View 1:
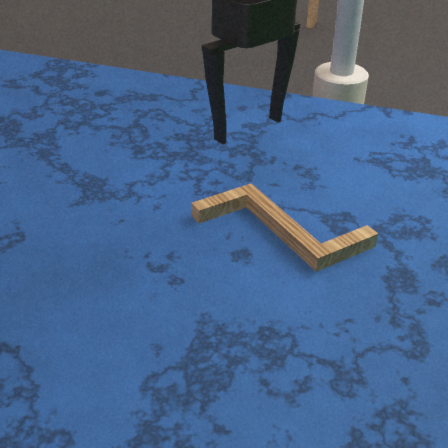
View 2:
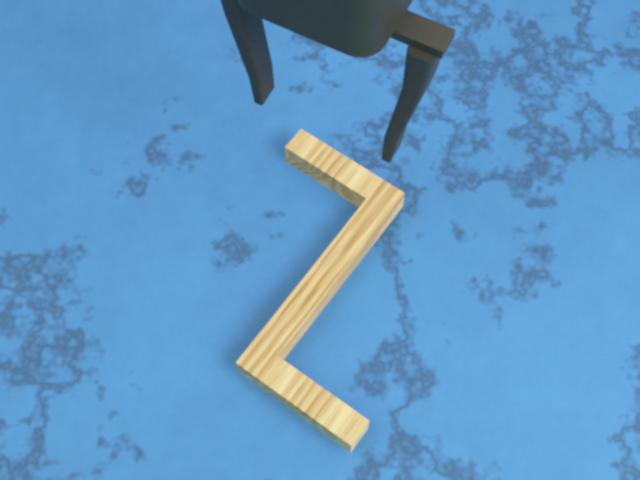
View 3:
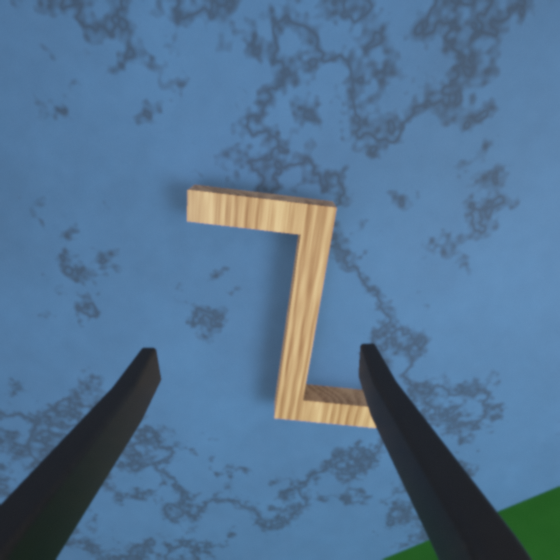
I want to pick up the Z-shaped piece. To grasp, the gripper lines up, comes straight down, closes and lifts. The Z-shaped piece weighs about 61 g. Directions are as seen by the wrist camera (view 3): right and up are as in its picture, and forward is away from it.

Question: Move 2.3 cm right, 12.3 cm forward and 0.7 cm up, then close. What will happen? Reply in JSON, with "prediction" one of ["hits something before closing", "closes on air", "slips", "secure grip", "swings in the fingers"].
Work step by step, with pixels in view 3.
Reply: Open fingertips: (248, 314) and (355, 312)
Their height above the table: 0.5 cm
Way in: clear.
The fingers overlap it by 1.4 cm from their tips.
Width at the pads: 1.9 cm
Once gripped, the pads press on it about 5° from head-on.
Weight: about 61 g
Center of mass: (301, 318), 0.1 cm horizontally from the middle of where it's gripped
The pads can hold that.
Answer: {"prediction": "secure grip"}

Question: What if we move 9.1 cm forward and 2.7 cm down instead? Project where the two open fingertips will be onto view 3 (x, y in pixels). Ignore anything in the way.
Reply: (207, 376) and (328, 374)

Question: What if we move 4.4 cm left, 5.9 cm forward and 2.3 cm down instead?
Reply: (109, 383) and (250, 381)

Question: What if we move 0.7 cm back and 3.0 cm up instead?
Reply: (152, 281) and (363, 277)

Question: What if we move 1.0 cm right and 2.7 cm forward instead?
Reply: (200, 351) and (368, 348)

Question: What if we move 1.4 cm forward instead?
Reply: (169, 357) and (352, 354)

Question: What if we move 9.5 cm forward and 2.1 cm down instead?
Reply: (207, 364) and (327, 362)

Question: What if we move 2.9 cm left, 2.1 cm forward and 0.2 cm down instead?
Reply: (105, 358) and (280, 355)
